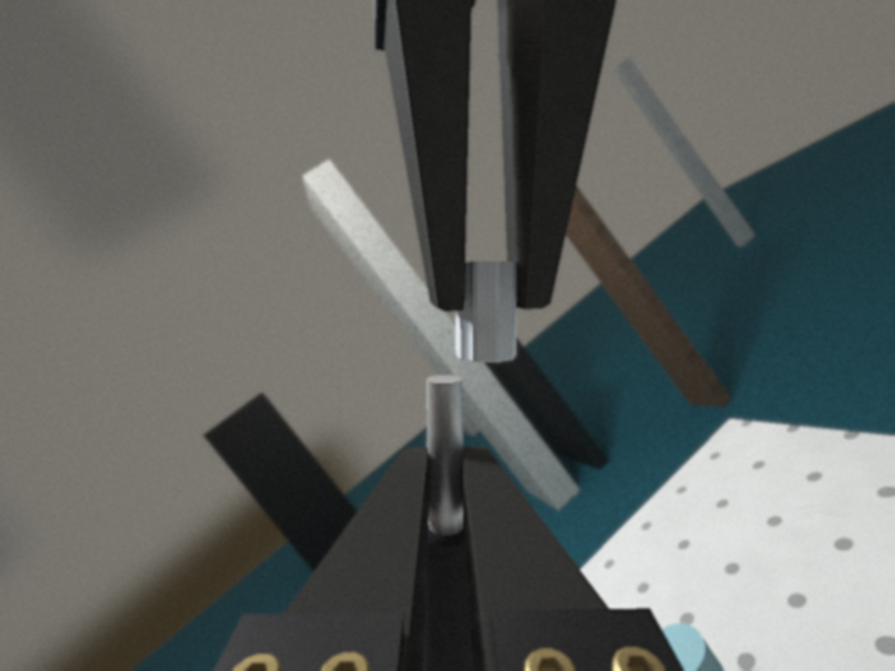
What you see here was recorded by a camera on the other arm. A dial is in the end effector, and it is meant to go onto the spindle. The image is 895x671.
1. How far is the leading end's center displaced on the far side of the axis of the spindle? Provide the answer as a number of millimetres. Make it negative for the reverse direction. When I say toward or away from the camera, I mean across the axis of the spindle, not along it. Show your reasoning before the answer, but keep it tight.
Leading end at [486, 356], spindle at [444, 379]
Gap along the axis ≈ 4.2 mm
Pushed straight on, it lands at [486, 373]
Its miss has a component of 5.3 px away from the camera
Scale that way ≈ 0.92 px/mm
Offset = 5.3 / 0.92 = 5.8 mm
Final answer: +5.8
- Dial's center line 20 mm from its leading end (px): [486, 275]
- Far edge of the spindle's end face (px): [445, 375]
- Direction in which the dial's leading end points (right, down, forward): [0.01, 0.99, 0.14]
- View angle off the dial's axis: 79 degrees
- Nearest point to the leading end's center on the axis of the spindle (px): [444, 361]
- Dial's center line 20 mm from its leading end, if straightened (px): [486, 275]
